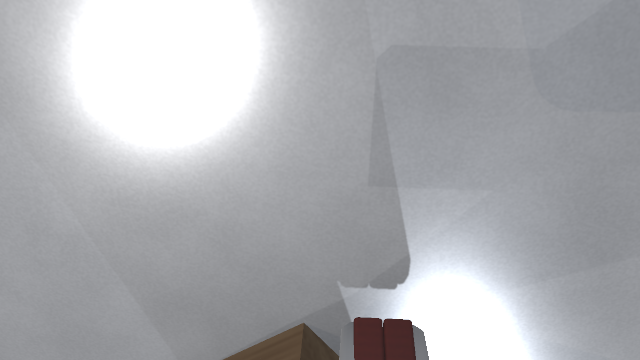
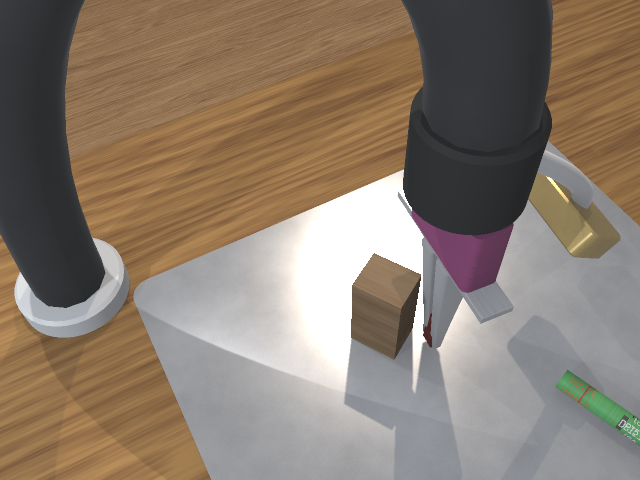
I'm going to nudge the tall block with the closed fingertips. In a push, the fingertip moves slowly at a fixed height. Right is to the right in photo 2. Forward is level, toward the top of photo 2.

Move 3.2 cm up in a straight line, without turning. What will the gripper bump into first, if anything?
Nothing
